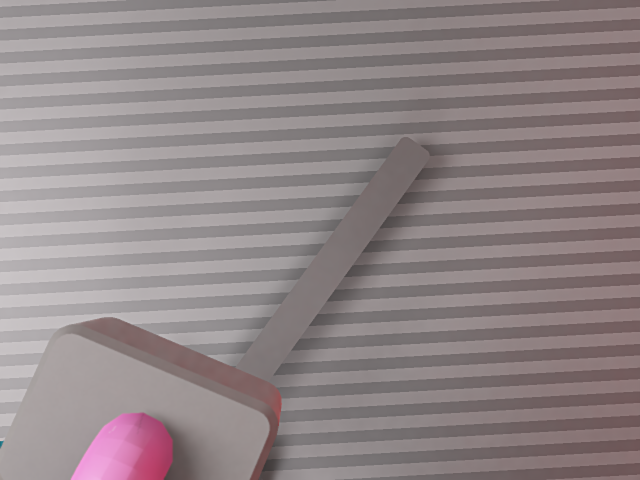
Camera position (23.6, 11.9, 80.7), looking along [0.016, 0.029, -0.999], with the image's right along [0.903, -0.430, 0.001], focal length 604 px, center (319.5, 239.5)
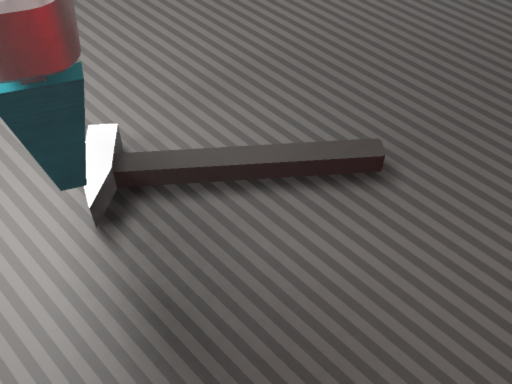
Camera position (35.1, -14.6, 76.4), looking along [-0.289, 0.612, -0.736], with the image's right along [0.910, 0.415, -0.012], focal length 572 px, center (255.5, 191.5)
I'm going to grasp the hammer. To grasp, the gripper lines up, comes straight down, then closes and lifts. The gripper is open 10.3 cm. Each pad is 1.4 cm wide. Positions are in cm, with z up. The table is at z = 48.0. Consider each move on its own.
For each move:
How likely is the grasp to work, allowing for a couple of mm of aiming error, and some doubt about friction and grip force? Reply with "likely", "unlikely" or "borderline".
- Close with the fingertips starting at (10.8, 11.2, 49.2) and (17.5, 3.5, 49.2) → likely
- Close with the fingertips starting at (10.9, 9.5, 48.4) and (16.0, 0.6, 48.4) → borderline
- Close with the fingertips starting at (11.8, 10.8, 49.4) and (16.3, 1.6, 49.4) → likely
